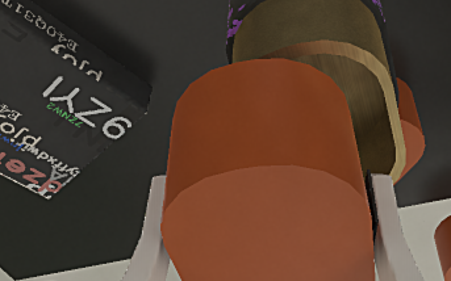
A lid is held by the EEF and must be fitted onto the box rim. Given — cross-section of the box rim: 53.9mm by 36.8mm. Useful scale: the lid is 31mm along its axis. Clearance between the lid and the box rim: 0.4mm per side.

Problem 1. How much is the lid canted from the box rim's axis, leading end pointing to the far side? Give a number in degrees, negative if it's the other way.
0.4
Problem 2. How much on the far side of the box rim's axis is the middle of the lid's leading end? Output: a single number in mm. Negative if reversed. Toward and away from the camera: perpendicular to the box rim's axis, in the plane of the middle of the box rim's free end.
2.7
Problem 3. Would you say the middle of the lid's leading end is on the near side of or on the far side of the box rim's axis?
Far side
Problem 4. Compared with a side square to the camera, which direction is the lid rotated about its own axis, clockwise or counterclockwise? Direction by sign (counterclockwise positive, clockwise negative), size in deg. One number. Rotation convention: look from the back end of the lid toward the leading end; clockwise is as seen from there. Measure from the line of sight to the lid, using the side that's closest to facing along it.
7.4
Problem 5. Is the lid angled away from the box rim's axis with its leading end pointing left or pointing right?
Left
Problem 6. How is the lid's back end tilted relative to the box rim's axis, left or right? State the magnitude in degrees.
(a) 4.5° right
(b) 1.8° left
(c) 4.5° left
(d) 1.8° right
d
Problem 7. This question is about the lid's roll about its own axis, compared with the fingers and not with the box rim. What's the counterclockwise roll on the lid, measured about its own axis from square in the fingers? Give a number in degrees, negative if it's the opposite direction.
9.2
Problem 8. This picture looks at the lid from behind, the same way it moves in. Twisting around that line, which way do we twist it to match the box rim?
Counterclockwise.
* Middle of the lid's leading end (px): (269, 157)
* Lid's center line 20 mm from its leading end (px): (272, 223)
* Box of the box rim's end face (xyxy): [230, 40, 405, 209]
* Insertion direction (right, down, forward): [0.00, -0.74, 0.67]
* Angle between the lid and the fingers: 2.2°
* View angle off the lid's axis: 44.7°
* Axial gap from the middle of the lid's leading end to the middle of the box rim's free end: 3.2 mm
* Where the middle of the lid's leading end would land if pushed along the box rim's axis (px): (269, 148)
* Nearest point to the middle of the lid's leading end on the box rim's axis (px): (322, 146)
